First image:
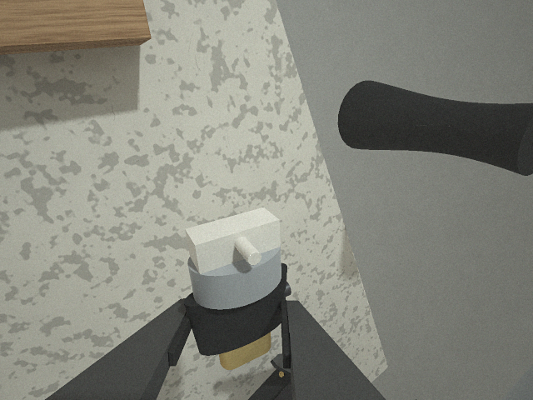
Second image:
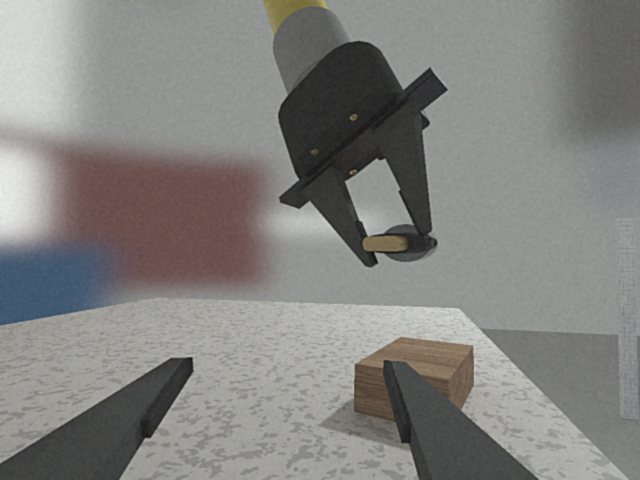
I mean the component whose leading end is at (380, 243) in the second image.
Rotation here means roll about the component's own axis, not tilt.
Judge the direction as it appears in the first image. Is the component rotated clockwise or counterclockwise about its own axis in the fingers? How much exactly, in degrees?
counterclockwise, 29°

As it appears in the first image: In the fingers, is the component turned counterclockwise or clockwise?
counterclockwise

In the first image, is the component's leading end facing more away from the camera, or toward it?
away

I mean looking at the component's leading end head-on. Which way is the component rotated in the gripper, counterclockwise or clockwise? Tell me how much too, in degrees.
clockwise, 29°

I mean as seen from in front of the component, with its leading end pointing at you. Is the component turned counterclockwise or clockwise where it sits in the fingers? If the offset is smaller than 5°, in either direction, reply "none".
clockwise

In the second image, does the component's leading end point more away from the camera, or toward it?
toward
